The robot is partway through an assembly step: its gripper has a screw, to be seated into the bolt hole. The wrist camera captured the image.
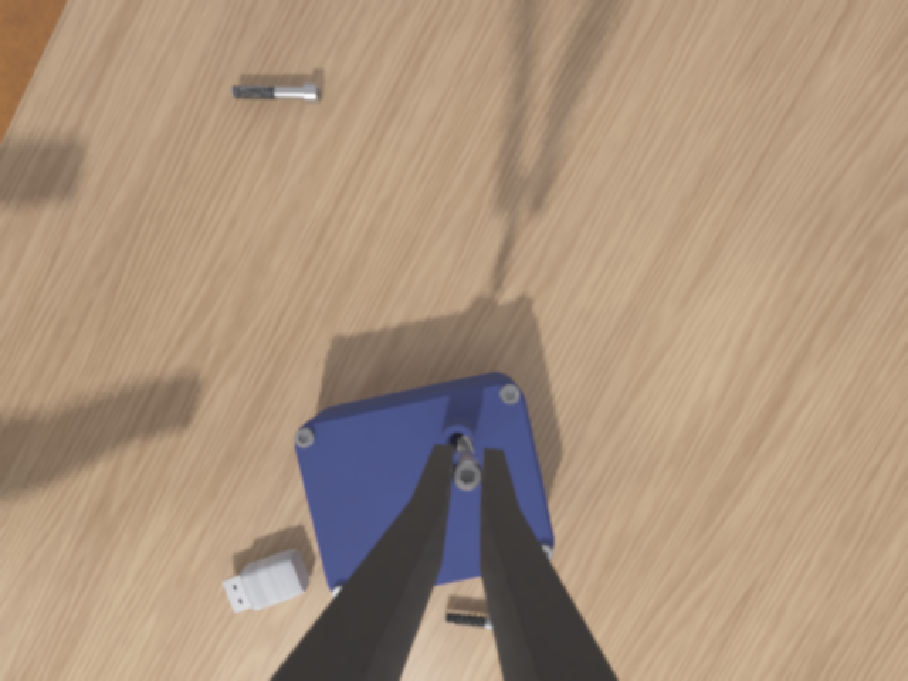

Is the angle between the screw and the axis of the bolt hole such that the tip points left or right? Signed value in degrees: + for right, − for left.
0

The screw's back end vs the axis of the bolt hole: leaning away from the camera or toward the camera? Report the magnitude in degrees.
Toward, 1°

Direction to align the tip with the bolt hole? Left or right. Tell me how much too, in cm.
Left, 0.25 cm

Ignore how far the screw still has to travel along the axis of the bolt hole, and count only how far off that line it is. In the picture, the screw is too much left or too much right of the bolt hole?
Too much right

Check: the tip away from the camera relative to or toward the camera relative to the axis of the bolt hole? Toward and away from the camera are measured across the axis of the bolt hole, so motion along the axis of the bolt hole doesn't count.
Toward
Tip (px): (465, 442)
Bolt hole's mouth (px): (457, 441)
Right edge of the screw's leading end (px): (473, 442)
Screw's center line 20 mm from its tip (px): (466, 461)
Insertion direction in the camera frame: [0.01, -0.06, 1.00]
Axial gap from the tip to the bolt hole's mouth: 0.52 cm
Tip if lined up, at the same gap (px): (457, 446)
